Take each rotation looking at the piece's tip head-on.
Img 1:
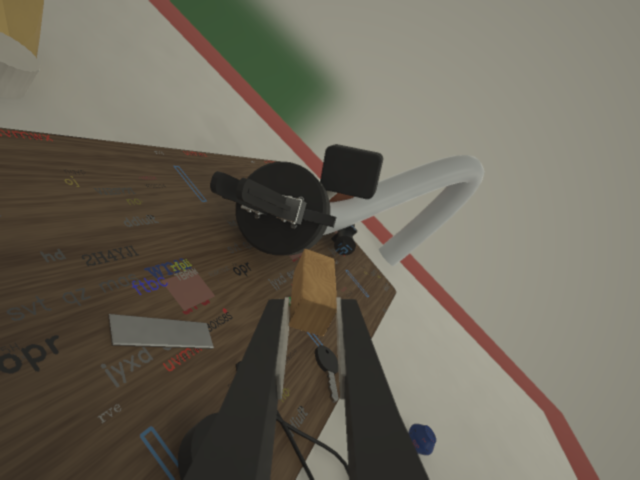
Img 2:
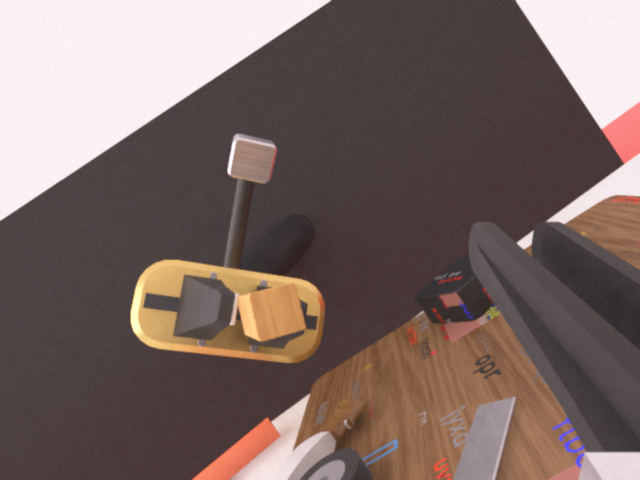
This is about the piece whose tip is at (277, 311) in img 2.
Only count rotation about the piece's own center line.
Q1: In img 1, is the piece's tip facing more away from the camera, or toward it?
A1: away

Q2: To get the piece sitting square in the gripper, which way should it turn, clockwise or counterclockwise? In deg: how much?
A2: clockwise, 22 degrees
